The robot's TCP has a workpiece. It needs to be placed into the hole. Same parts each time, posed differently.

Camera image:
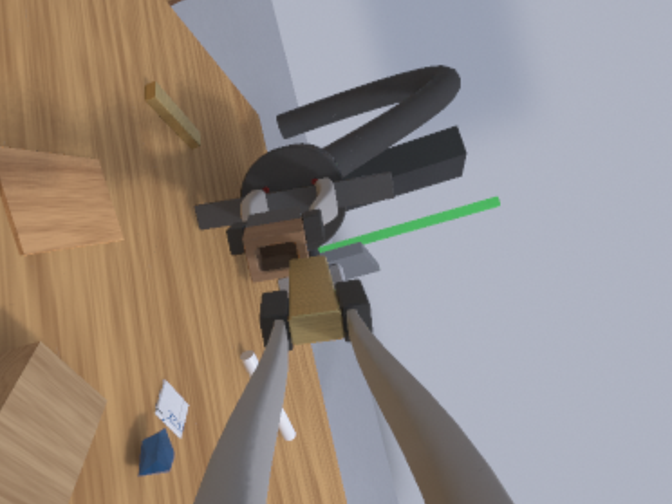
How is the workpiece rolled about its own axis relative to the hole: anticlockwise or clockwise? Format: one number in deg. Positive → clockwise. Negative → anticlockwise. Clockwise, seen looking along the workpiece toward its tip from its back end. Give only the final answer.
2
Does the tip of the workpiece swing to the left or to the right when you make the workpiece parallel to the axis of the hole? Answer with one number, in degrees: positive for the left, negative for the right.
1
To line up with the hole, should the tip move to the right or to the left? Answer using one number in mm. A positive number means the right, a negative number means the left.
-12
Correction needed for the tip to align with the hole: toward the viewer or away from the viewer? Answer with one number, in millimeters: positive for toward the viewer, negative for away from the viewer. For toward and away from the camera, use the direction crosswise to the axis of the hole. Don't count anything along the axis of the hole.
3
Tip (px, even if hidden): (308, 267)

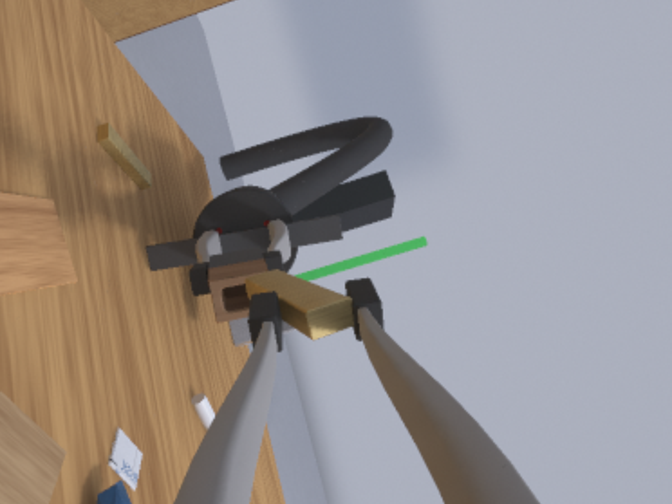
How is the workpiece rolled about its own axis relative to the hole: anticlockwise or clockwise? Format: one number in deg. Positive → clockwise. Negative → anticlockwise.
-1
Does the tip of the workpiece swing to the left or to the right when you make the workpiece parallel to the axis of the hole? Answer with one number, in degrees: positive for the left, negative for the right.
-15
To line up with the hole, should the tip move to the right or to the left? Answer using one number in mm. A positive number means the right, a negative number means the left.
-9
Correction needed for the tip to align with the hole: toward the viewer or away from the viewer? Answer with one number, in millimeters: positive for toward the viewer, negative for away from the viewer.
-7
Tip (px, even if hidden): (263, 283)

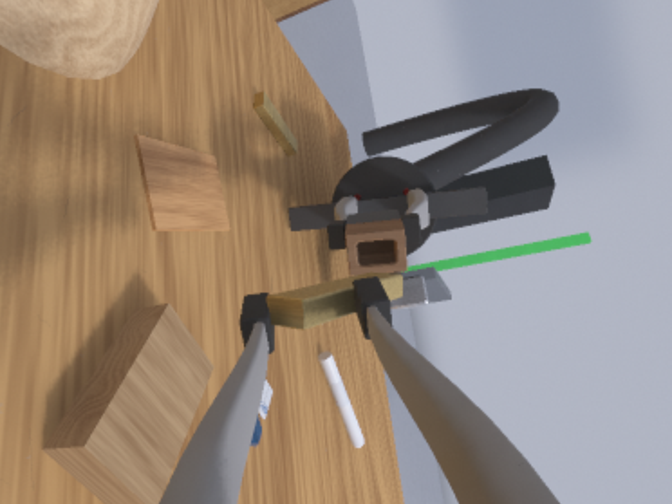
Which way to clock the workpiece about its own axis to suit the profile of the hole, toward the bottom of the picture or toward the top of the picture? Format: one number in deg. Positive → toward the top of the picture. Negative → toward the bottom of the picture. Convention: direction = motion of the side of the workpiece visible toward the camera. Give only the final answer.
0
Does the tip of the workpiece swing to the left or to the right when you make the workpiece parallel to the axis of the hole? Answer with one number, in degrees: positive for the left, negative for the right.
31
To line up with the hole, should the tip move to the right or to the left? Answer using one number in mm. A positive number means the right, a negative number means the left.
-2
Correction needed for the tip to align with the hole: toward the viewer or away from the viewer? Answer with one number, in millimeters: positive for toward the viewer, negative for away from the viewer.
5
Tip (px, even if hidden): (385, 284)

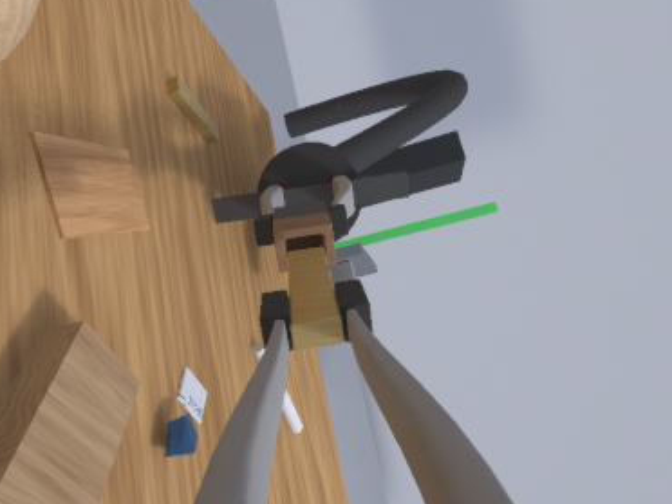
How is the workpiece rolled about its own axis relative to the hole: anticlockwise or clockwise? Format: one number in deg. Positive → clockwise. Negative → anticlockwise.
0
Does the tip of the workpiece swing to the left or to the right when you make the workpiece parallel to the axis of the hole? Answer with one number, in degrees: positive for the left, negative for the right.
0
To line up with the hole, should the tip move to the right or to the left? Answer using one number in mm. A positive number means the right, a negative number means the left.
0
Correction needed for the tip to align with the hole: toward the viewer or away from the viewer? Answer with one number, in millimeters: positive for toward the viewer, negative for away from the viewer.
0
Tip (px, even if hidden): (306, 259)
